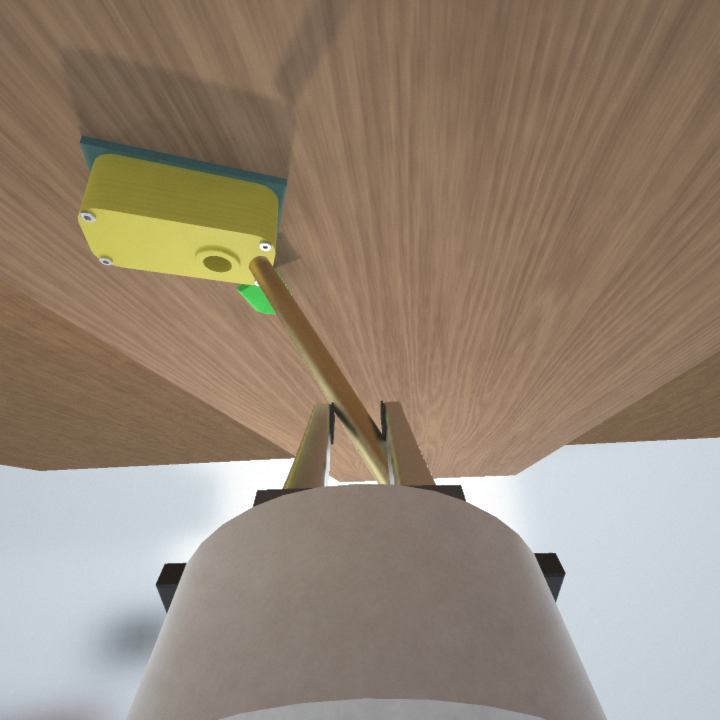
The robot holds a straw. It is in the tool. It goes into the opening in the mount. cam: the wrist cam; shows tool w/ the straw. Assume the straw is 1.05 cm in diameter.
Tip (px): (259, 264)
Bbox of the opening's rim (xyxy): [203, 255, 231, 272]
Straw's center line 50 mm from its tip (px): (302, 334)
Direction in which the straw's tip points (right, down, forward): [-0.49, -0.71, 0.51]
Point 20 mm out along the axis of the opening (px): (213, 297)
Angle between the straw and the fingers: 38°
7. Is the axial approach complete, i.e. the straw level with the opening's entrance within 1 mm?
No
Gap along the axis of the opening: 8.0 mm
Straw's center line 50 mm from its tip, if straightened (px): (251, 359)
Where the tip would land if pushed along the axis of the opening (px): (260, 251)
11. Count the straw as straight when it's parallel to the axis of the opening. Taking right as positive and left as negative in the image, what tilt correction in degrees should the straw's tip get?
23°
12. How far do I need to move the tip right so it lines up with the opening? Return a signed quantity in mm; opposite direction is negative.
-19.8
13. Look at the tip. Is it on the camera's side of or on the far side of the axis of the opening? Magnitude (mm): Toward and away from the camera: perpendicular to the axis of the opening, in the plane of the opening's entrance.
Camera's side, 17.0 mm
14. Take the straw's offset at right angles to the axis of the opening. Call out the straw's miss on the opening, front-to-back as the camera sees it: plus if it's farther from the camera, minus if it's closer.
-17.0 mm
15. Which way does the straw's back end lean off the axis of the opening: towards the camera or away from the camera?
Towards
